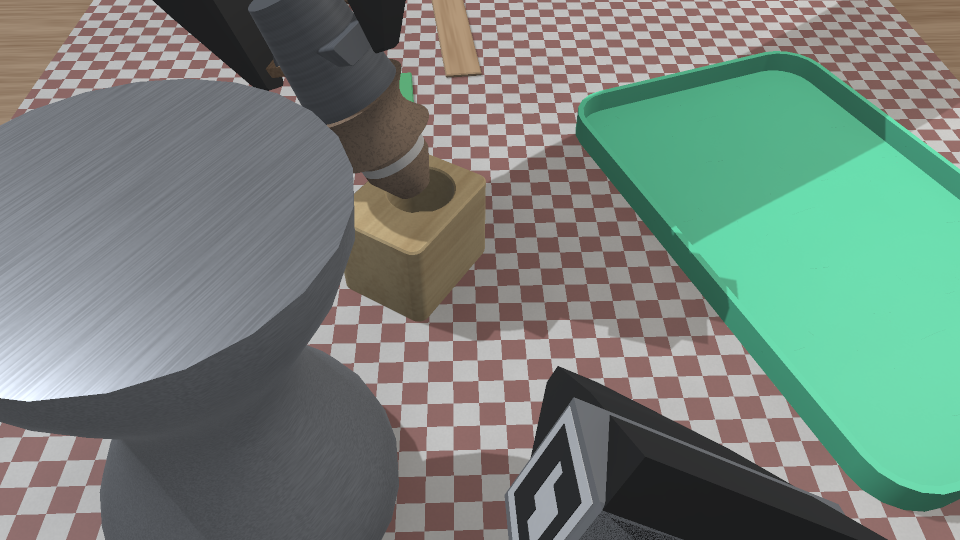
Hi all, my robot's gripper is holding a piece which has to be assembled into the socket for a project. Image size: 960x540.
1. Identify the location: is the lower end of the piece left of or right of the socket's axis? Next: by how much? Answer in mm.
Left, 2.2 mm
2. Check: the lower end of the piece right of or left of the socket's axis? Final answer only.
Left
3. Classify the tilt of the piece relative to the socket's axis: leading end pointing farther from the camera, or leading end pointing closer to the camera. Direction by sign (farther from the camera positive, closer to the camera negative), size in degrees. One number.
-8.5
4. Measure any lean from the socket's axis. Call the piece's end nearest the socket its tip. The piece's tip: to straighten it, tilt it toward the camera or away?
Away, by 8.5°.
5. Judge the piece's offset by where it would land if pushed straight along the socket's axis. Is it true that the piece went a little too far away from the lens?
No
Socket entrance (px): [420, 188]
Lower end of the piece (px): [413, 186]
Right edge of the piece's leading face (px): [429, 179]
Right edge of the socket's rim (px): [454, 186]
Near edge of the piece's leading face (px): [413, 196]
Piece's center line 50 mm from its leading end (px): [335, 67]
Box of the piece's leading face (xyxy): [398, 174, 429, 199]
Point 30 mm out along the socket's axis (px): [415, 119]
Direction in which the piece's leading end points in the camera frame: [0.43, 0.67, 0.61]
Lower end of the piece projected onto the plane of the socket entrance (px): [414, 193]
